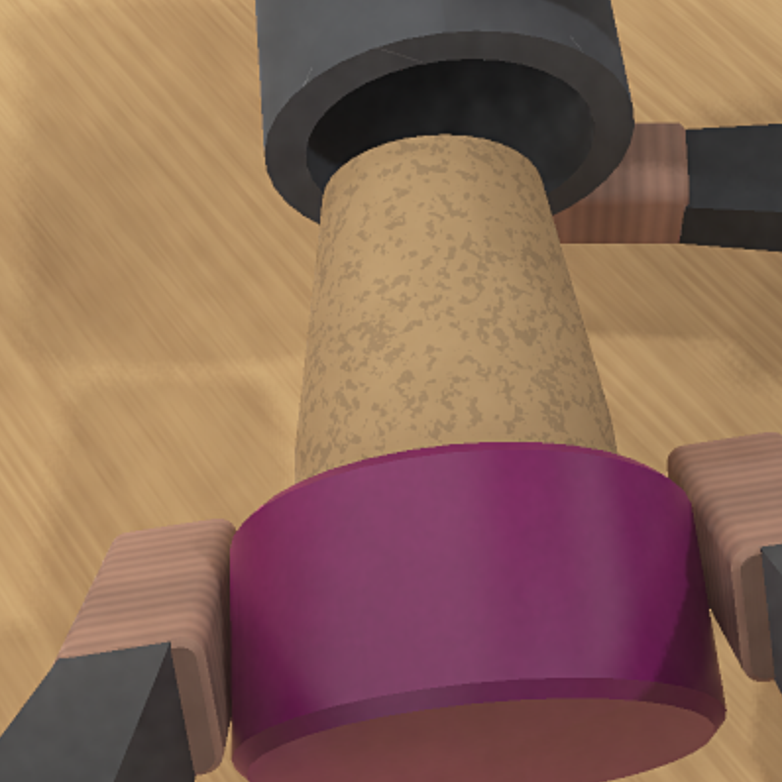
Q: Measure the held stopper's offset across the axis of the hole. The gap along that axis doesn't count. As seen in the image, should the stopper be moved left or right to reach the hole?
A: Right
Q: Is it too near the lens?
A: Yes
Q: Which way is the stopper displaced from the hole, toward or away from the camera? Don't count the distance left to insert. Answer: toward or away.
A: toward
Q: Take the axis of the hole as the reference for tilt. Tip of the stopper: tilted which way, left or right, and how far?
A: 2° to the right
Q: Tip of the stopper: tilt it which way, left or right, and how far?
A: 2° to the left
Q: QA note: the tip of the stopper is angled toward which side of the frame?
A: Right
